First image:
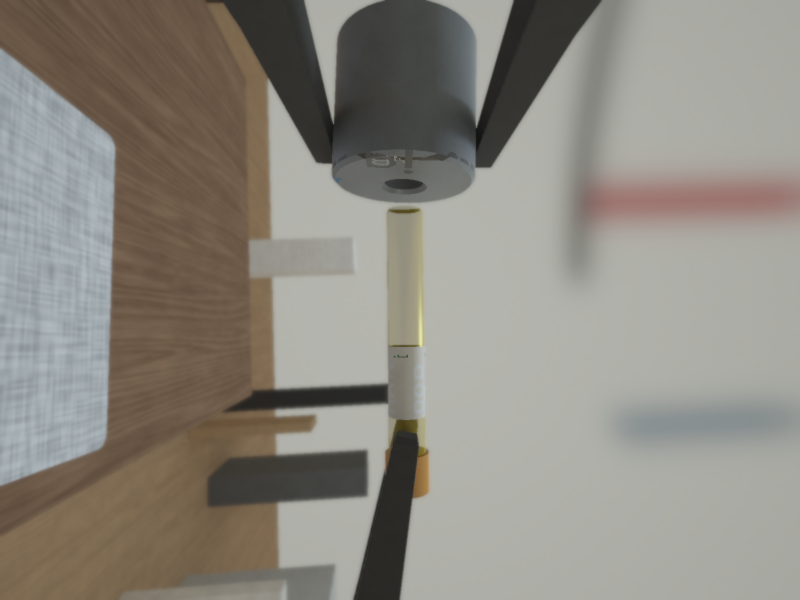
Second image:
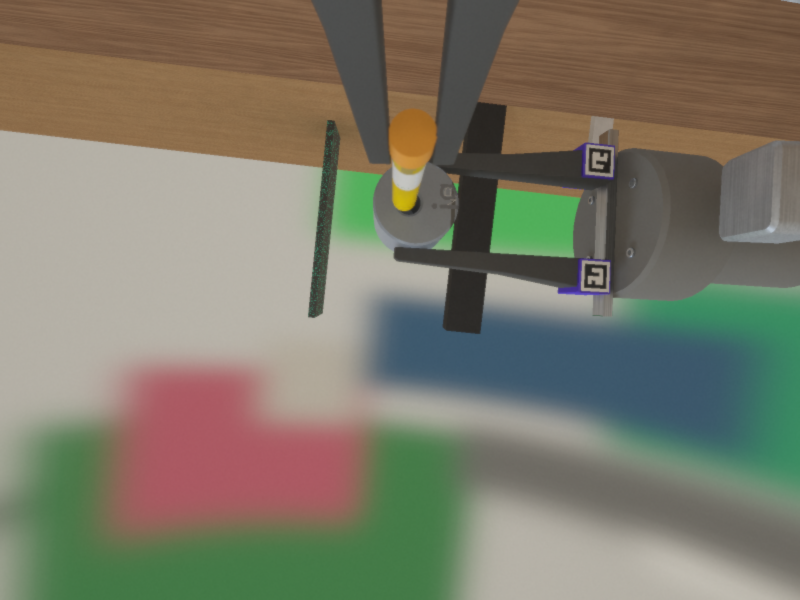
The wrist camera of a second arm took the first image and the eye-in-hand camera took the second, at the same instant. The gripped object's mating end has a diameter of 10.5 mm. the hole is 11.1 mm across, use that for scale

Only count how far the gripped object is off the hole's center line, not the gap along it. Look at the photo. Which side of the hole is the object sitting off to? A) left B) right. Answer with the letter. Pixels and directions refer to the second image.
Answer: A

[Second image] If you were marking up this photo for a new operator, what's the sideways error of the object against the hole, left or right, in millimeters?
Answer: Left, 2.6 mm

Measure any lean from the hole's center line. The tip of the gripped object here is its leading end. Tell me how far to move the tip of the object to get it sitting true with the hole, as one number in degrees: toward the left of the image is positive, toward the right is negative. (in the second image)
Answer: 2°

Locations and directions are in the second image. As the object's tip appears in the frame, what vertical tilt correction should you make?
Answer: Tip tilted down

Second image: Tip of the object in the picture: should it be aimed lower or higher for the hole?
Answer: lower

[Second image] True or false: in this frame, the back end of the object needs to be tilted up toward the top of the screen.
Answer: True
